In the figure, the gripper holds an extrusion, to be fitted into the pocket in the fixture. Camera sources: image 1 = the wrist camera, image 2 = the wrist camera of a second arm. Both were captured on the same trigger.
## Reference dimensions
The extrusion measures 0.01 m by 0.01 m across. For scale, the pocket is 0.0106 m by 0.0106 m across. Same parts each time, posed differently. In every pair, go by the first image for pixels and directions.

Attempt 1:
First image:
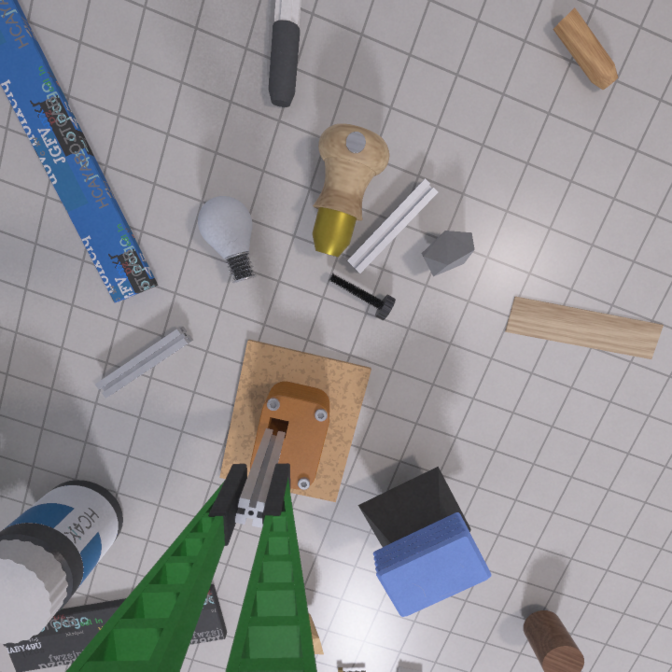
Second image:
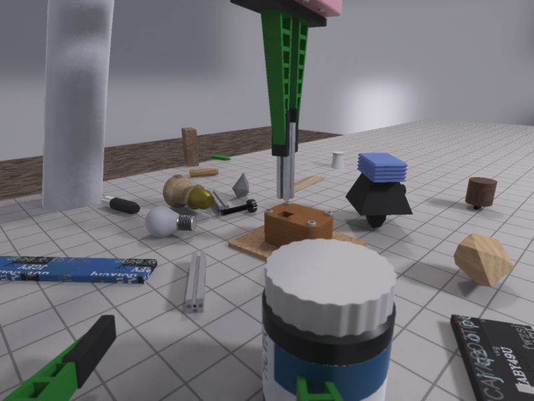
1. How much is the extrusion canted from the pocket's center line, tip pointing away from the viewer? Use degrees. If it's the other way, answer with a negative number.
0
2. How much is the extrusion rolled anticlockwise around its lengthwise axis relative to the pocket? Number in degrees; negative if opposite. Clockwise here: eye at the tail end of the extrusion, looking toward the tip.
0
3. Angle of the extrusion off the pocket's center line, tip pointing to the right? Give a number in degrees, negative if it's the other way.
0
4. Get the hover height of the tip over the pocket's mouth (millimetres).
13.9

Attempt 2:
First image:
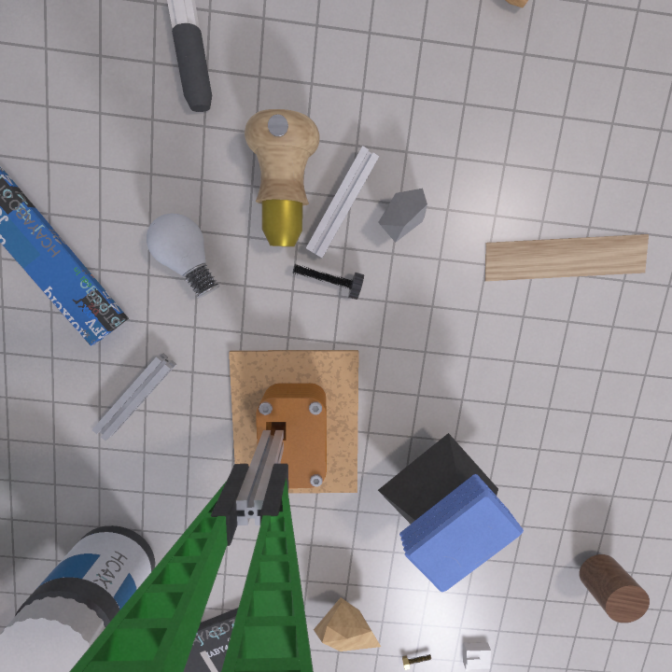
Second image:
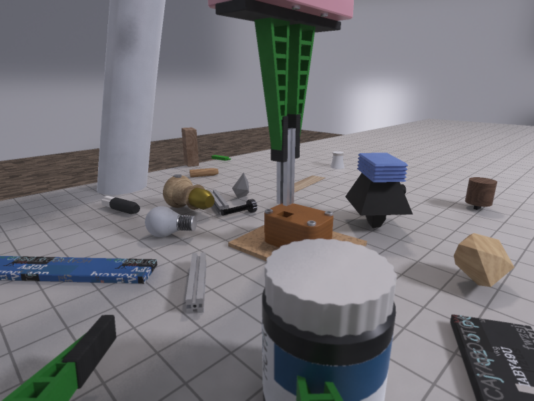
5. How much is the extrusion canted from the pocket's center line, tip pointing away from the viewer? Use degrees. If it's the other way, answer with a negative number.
0
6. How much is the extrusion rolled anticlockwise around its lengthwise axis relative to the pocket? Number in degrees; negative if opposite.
0
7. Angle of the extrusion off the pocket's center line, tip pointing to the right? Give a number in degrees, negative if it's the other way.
0
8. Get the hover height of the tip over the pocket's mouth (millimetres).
9.6

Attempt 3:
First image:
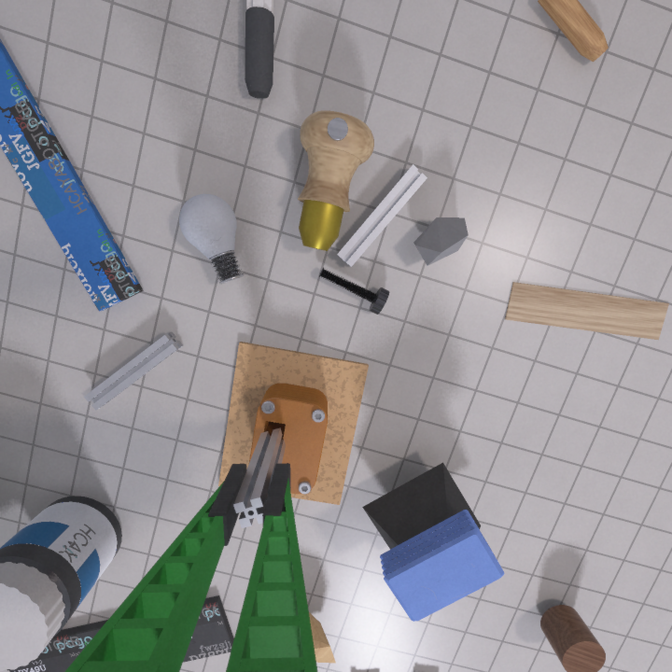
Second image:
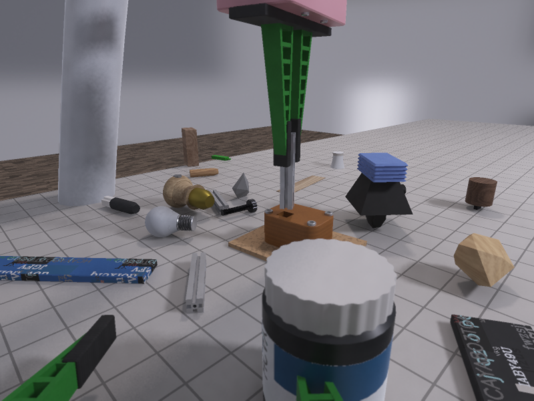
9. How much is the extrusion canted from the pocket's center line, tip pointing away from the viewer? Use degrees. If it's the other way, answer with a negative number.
0
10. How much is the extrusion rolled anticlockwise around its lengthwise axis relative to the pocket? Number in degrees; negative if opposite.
+26
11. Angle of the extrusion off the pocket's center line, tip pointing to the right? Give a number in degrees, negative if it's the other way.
0
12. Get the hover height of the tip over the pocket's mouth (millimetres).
6.2

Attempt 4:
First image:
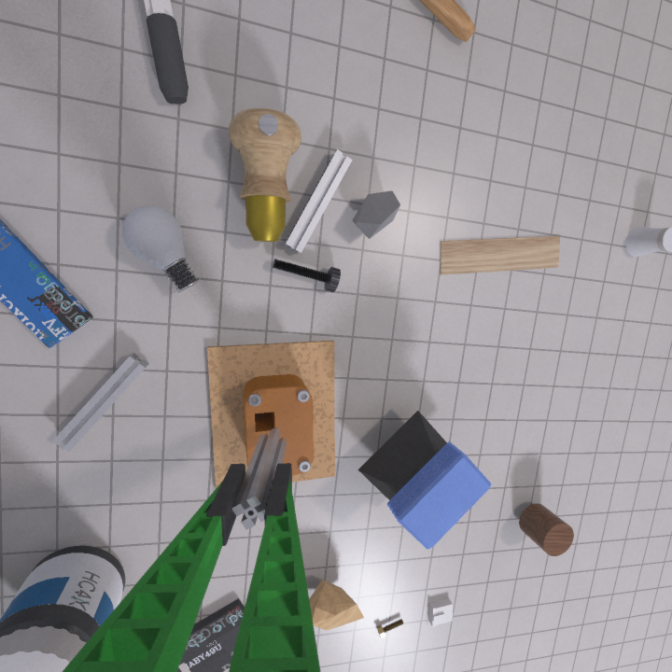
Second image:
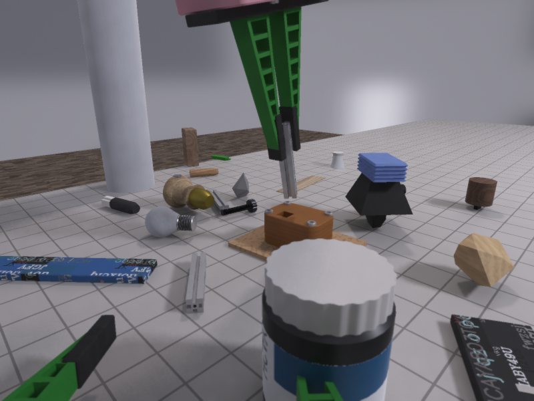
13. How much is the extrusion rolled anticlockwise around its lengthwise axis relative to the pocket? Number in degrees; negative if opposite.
+29
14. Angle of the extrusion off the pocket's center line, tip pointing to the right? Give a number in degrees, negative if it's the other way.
+13
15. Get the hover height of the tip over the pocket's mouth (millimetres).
16.0

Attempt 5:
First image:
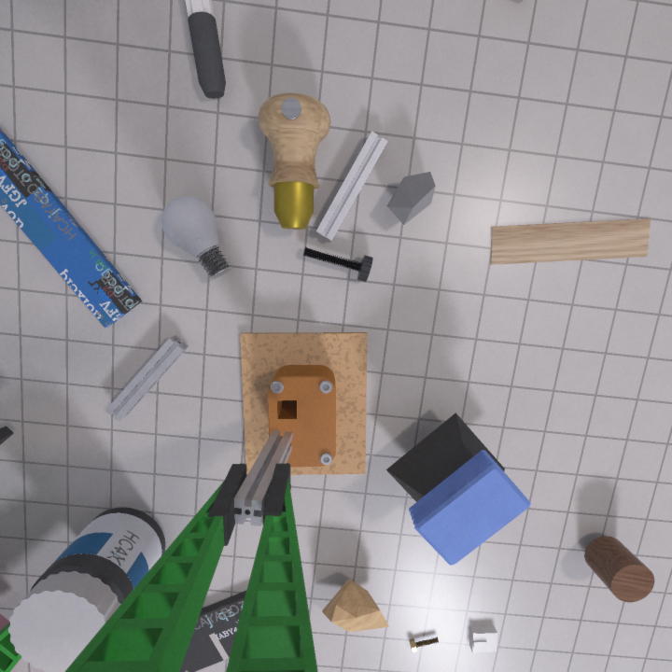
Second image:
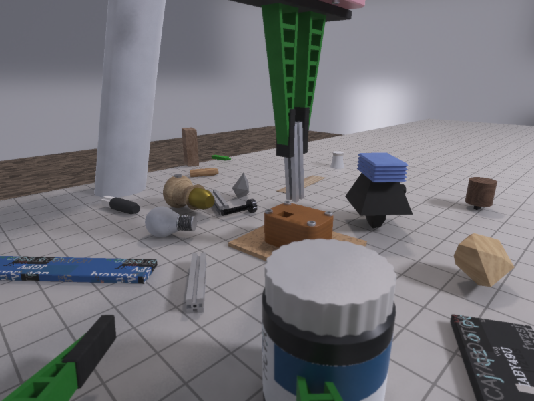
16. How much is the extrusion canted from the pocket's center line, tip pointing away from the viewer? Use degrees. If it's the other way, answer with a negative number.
-2
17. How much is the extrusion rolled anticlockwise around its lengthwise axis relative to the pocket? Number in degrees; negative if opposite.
-4
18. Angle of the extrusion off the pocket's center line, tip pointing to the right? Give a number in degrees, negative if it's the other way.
+5
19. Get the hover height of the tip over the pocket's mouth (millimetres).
15.7

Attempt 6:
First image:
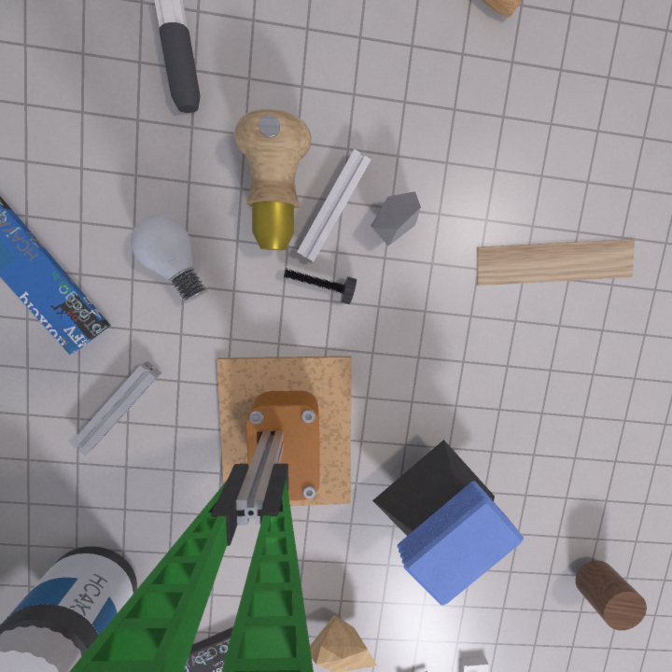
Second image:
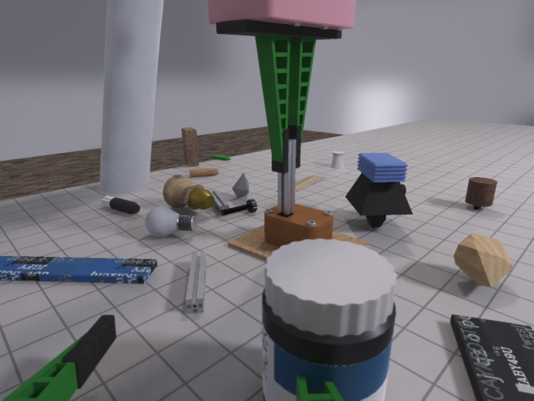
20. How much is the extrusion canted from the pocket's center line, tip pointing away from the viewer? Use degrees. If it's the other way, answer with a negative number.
-2
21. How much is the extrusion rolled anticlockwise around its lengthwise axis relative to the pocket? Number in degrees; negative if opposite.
0
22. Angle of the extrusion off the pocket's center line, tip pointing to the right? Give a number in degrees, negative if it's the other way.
+2
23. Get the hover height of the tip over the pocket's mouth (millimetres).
1.2
